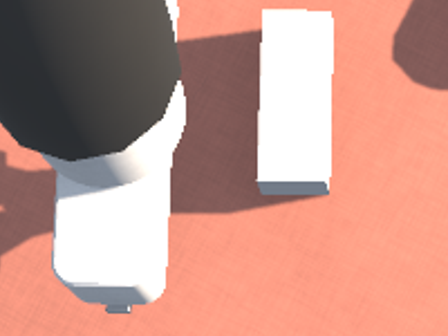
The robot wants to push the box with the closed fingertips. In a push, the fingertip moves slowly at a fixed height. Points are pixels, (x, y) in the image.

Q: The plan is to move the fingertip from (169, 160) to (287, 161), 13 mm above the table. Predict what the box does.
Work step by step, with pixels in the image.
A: In the image, it goes mostly right.
The center of mass is at (296, 103).
The push's line passes below the center of mass.
Pushing right, below the center of mass, turns it counterclockwise.
Answer: It slides, and turns counterclockwise by about 20° (seen from above).
